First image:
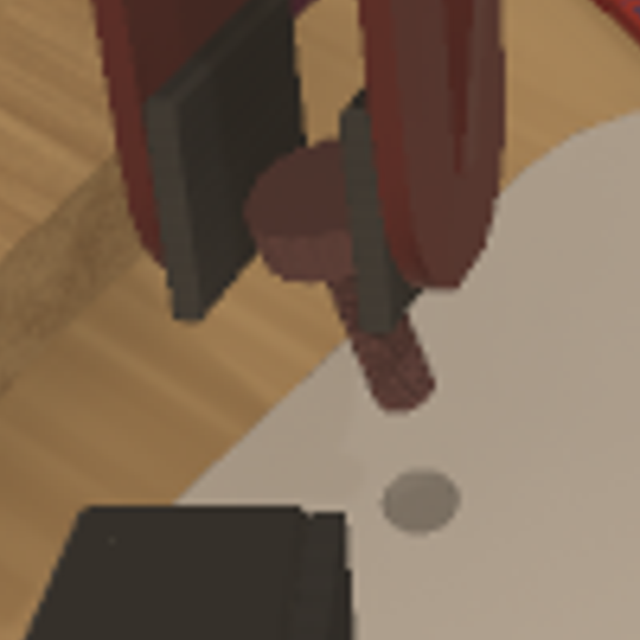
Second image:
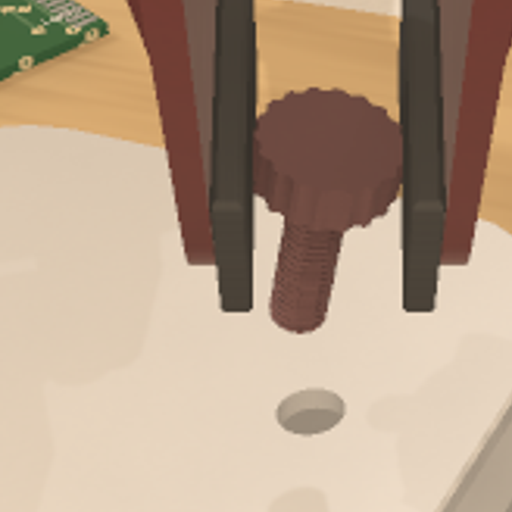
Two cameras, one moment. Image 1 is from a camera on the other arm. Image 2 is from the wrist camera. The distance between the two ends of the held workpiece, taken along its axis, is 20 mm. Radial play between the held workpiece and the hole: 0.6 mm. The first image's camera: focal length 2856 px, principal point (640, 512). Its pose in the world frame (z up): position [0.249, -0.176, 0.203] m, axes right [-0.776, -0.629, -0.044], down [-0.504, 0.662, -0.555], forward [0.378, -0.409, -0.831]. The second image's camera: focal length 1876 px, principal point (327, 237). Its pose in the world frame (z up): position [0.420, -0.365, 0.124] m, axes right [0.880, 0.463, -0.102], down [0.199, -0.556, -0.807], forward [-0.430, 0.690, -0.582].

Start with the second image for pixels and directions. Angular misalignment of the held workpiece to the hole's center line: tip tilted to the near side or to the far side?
Far side
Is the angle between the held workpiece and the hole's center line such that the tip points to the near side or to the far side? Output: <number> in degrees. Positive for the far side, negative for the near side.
11
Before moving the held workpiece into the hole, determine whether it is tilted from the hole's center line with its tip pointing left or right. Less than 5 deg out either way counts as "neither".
Left
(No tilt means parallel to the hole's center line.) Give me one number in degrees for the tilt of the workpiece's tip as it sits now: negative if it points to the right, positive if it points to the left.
+13°
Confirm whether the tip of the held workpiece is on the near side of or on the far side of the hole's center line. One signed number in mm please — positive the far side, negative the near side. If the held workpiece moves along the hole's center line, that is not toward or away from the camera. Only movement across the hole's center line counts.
-1.6
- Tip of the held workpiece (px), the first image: (405, 392)
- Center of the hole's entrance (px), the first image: (420, 501)
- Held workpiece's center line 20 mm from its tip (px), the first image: (322, 190)
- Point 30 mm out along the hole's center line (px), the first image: (375, 267)
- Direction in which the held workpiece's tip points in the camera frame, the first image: [0.24, 0.70, 0.67]
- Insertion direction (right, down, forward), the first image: [0.04, 0.55, 0.83]
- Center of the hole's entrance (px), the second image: (310, 411)
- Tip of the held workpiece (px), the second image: (297, 313)
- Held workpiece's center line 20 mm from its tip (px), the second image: (330, 141)
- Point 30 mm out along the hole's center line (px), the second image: (270, 129)
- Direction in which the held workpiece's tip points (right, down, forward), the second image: [-0.14, 0.69, 0.71]
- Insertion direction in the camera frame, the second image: [0.10, 0.81, 0.58]
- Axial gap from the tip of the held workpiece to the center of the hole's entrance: 12.5 mm
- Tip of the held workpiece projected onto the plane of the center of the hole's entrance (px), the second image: (312, 423)
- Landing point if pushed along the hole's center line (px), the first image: (422, 484)
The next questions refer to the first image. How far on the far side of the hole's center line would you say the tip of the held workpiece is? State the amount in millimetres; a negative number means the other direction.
1.6
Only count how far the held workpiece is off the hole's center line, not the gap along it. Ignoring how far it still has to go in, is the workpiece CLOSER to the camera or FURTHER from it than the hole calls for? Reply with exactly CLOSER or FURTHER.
FURTHER
